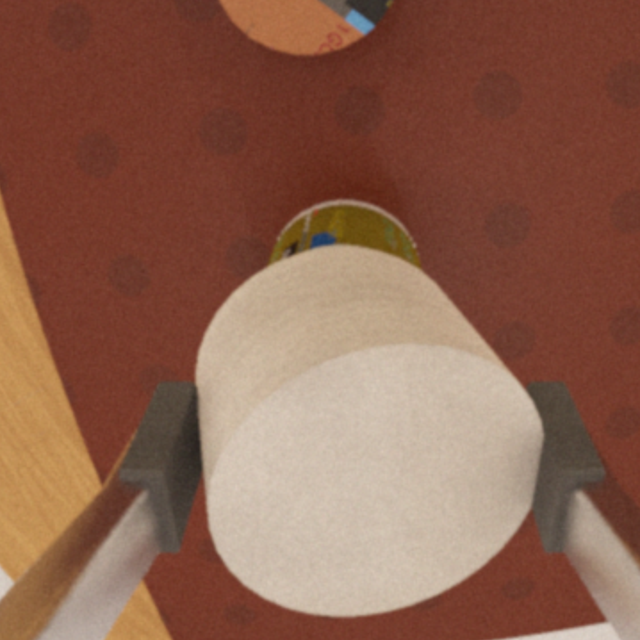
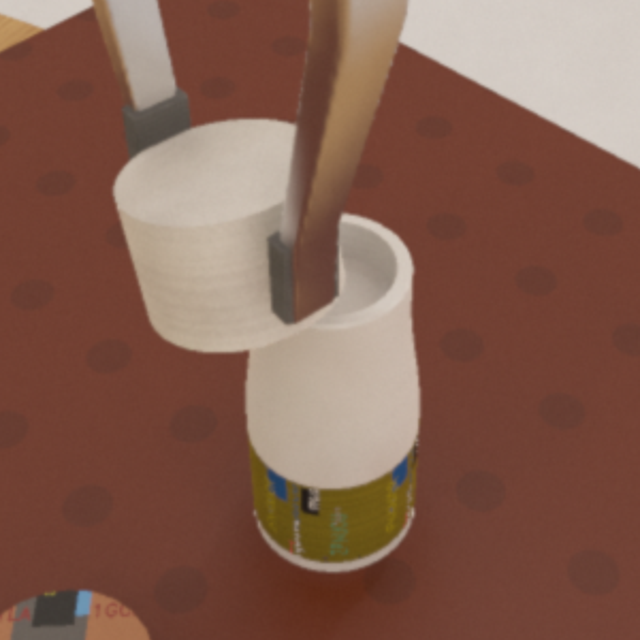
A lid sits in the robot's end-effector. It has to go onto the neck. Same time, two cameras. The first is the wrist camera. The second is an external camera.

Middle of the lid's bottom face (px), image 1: (333, 375)
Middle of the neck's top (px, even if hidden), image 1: (334, 464)
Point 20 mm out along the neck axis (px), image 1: (330, 539)
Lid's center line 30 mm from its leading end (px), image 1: (383, 494)
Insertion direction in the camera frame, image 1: [0.00, -0.43, 0.90]
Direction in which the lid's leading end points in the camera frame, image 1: [-0.24, -0.42, 0.88]
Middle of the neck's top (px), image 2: (330, 266)
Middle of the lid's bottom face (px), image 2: (247, 291)
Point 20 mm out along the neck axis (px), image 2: (329, 202)
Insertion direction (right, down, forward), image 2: [-0.02, 0.75, 0.66]
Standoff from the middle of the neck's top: 6.5 mm
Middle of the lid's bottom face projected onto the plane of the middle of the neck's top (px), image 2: (248, 311)
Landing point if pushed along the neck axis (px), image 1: (334, 355)
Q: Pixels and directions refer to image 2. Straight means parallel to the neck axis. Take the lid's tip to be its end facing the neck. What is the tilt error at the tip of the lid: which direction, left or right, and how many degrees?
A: Right, 8°
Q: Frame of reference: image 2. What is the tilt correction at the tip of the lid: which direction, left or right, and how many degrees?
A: Left, 8°
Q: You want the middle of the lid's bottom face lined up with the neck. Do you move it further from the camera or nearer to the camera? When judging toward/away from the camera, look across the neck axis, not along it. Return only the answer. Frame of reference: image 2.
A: Further
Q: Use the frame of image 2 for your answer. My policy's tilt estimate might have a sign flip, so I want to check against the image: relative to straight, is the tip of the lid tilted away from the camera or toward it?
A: The tip is tilted toward the camera.
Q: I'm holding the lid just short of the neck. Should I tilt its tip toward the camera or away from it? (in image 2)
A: Away from the camera.
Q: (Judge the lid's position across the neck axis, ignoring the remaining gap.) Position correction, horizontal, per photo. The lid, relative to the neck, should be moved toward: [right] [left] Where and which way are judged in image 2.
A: Right
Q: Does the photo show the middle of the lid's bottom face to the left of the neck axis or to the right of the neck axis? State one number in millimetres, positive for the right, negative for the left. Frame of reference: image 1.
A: -1.1
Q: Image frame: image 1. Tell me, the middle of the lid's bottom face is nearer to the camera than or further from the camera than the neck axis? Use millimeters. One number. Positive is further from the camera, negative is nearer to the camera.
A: -22.9
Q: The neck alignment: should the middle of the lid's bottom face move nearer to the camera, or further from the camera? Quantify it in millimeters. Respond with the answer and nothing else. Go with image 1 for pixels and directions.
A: Further, 22.9 mm
